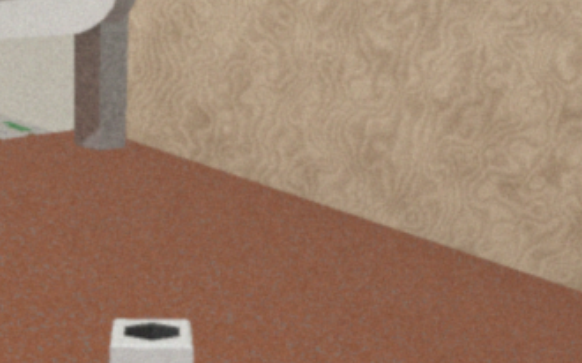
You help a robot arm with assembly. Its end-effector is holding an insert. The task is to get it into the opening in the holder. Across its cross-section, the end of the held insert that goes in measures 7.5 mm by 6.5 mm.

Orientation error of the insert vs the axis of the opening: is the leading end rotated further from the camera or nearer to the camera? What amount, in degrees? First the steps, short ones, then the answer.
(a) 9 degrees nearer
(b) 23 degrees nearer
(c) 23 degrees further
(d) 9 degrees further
If it were straight, the insert would be seen about 83° from end-on
It's seen about 74° from end-on
Its tail end leans 83 - 74 = 9° nearer to the camera, so its leading end points further from the camera
=> d
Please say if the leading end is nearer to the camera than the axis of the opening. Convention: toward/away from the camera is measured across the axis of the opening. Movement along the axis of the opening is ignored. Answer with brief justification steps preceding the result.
Leading end at (100, 142), opening at (152, 331)
Gap along the axis ≈ 23.9 mm
Pushed straight in, it lands at (101, 319)
Its miss has a component of 11.4 px further from the camera
Scale that way ≈ 2.13 px/mm
Offset = 11.4 / 2.13 = 5.4 mm
=> no
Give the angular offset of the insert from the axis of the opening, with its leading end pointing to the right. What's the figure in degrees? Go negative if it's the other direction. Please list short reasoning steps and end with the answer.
Leading end at (100, 142)
10 mm back along its center line: (101, 63)
If it were straight, that would be at (100, 61)
The difference has a component of 1.7 px to the right
At about 7.98 px/mm, that's 1.7 / 7.98 = 0.2 mm
Its tail end leans asin(0.2 / 10) = 1° that way, so its leading end points to the left
=> -1
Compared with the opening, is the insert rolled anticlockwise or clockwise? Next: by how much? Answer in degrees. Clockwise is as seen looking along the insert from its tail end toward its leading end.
0 degrees
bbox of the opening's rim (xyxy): [126, 323, 177, 339]
